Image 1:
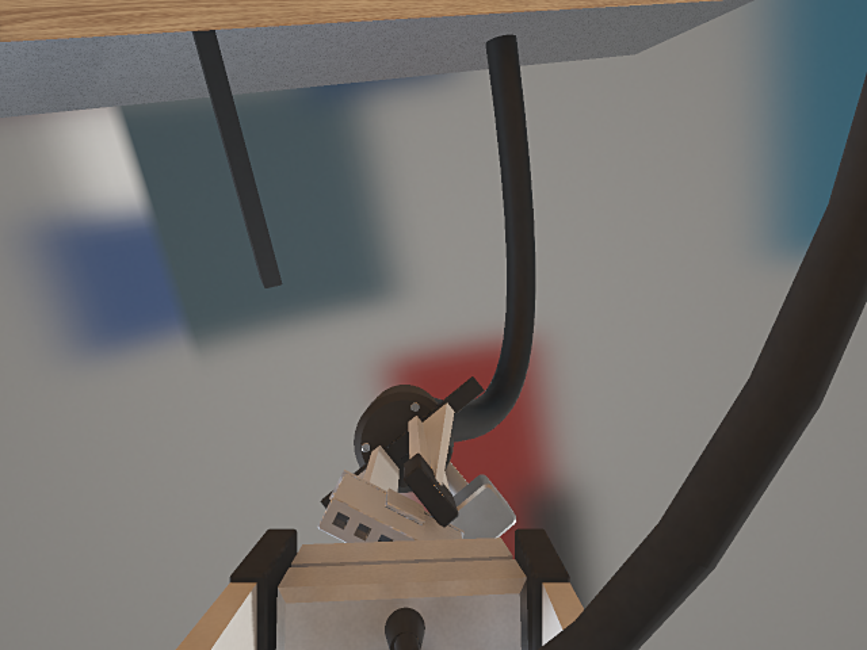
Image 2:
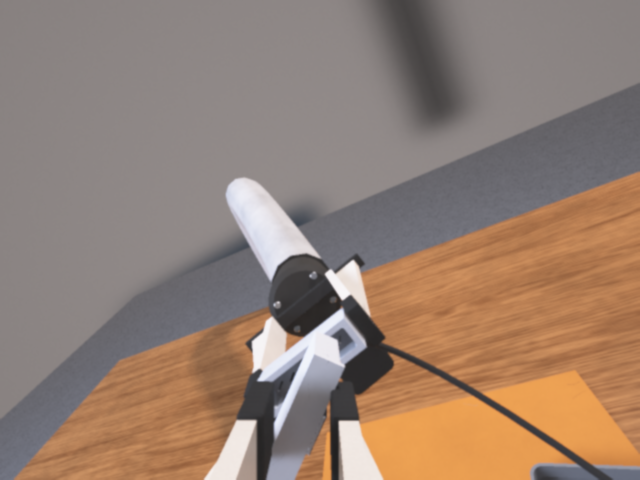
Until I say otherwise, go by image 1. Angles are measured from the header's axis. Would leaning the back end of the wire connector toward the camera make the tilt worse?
Yes
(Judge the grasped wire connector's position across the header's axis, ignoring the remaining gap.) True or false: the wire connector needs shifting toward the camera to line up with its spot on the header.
False
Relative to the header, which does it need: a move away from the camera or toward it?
away
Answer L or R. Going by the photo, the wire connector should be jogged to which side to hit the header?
R
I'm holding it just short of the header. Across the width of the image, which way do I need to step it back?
To the right.
